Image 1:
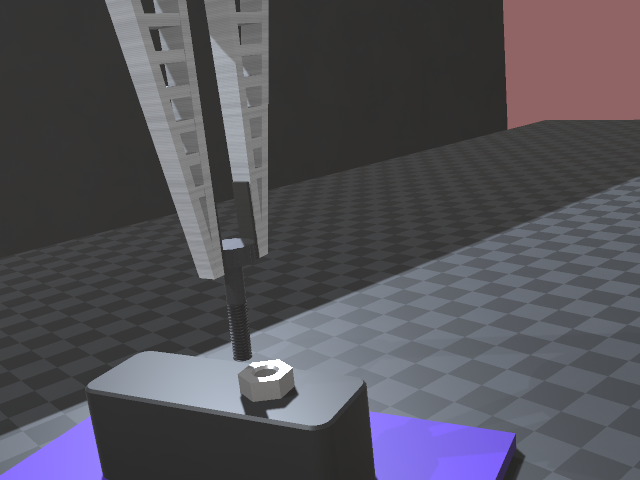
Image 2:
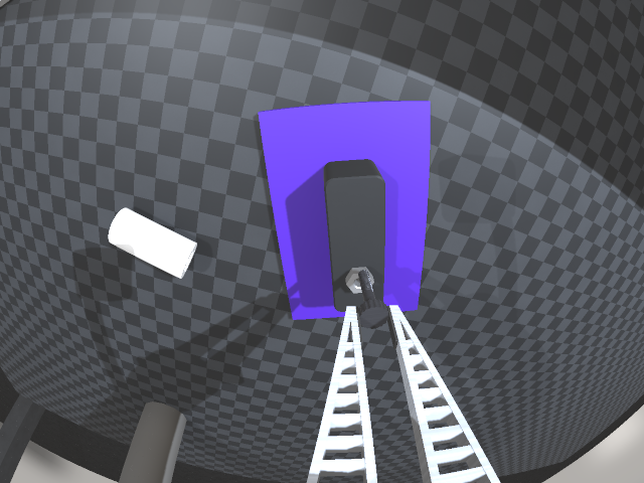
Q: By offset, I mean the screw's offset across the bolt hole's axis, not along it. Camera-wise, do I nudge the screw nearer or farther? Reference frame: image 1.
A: nearer
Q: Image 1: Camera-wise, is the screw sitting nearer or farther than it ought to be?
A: farther
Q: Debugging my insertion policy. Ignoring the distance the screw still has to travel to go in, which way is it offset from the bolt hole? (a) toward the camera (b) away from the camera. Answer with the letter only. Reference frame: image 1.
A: b
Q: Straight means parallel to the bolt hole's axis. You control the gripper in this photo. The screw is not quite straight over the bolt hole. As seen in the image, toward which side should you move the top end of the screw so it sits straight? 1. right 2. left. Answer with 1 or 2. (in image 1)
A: 2
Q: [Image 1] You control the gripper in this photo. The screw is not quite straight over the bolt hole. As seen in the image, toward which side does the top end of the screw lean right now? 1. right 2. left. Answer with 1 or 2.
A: 1
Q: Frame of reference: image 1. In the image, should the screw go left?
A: No
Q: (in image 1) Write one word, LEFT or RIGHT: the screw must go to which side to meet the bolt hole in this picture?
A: RIGHT
